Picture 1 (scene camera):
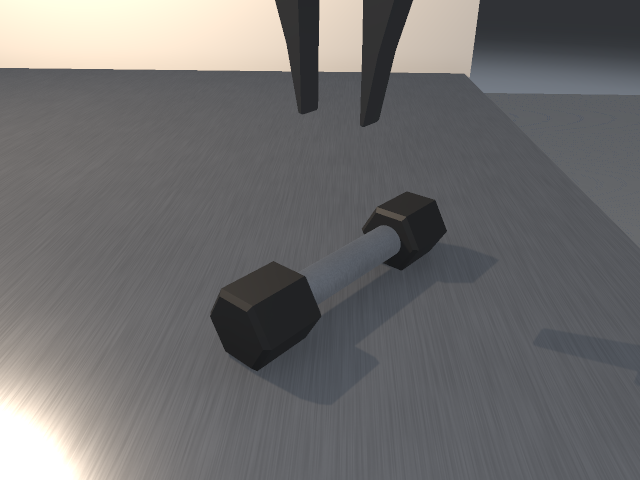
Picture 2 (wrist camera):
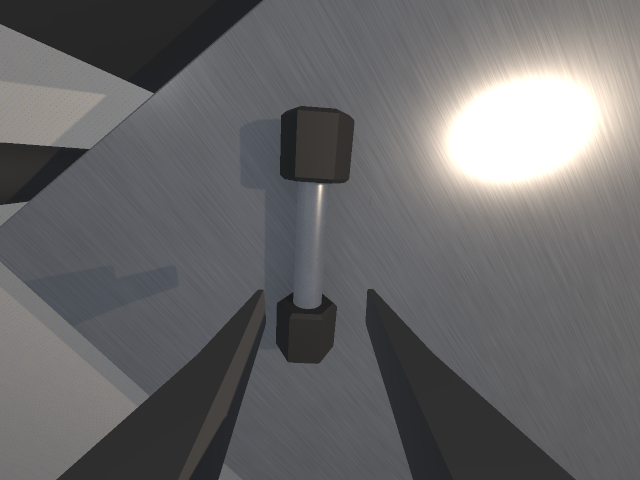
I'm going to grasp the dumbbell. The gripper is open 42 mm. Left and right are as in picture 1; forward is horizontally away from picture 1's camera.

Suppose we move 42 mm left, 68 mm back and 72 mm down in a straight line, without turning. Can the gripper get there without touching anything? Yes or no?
Yes
